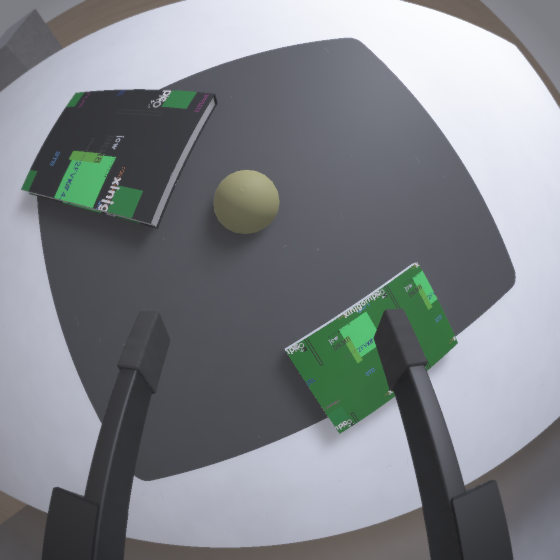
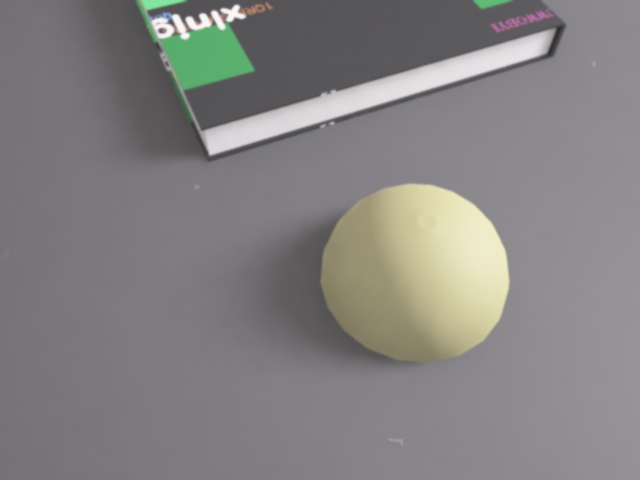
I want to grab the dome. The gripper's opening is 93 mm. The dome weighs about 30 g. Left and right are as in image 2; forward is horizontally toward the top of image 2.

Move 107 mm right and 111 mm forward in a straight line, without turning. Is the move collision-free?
Yes.
